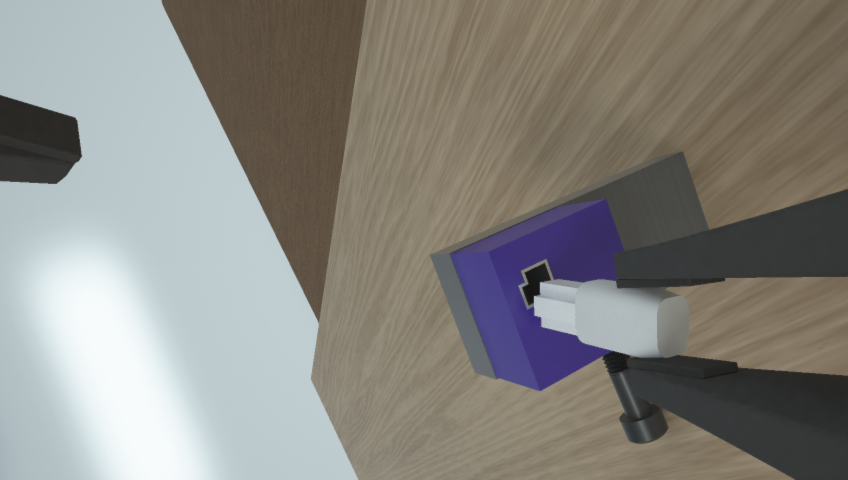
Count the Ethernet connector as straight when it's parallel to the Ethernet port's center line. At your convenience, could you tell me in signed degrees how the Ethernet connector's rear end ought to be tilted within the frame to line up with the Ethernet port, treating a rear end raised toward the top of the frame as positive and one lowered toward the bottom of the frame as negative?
+5°
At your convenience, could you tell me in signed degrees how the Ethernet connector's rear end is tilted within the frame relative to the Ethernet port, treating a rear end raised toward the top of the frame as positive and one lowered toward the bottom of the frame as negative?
-5°
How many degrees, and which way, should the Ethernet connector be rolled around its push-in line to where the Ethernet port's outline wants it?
16° counterclockwise.
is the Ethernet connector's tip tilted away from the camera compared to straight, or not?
no
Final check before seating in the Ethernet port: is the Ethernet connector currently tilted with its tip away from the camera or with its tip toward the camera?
It is tilted with its tip 10° toward the camera.
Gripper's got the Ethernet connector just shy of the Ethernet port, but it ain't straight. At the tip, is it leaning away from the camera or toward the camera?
Toward
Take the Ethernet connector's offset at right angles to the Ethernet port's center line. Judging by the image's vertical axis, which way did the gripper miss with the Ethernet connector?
Down
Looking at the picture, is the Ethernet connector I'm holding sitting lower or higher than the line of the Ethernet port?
lower
